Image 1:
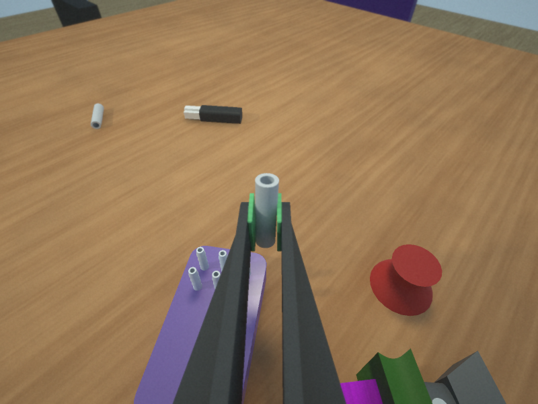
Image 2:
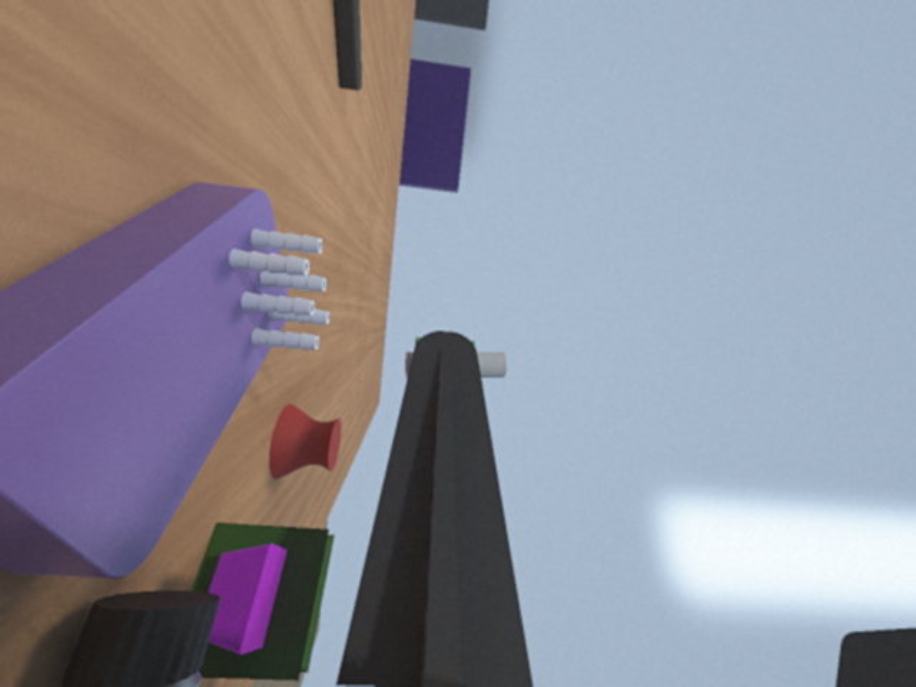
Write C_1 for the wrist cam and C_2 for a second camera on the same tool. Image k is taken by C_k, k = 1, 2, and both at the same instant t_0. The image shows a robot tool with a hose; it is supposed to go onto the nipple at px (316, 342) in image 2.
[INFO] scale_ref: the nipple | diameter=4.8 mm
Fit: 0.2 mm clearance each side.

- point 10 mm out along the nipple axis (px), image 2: [352, 346]
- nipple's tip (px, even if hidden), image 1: [240, 278]
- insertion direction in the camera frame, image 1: [-0.02, 0.67, 0.74]
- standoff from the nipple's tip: 25.0 mm
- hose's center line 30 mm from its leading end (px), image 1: [266, 184]
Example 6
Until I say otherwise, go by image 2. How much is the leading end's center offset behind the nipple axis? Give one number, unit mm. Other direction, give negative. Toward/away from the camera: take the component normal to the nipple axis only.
11.8
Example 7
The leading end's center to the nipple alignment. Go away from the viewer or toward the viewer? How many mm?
toward, 11.8 mm
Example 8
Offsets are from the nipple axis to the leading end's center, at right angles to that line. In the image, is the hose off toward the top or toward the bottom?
Bottom
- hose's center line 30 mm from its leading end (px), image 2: [496, 364]
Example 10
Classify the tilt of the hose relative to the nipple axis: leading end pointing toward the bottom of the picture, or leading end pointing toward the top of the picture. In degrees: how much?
down, 5.4 deg
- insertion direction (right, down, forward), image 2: [-0.99, -0.10, -0.07]
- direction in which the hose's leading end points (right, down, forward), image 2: [-0.99, -0.01, -0.17]
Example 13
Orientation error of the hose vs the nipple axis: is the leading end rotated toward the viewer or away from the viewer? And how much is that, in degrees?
toward, 5.1 deg
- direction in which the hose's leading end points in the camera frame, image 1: [-0.03, 0.76, 0.65]
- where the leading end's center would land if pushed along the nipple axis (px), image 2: [326, 357]
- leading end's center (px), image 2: [405, 365]
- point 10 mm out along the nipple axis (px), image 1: [238, 267]
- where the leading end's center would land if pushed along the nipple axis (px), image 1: [264, 270]
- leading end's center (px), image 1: [265, 240]
